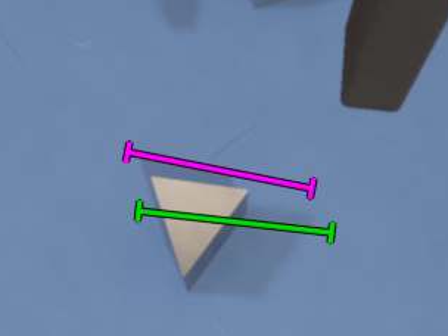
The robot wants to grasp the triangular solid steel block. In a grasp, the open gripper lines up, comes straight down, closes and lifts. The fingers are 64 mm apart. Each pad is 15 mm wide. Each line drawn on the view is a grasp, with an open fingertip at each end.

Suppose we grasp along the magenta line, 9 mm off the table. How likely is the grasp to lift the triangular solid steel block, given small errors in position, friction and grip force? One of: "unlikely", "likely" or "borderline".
unlikely
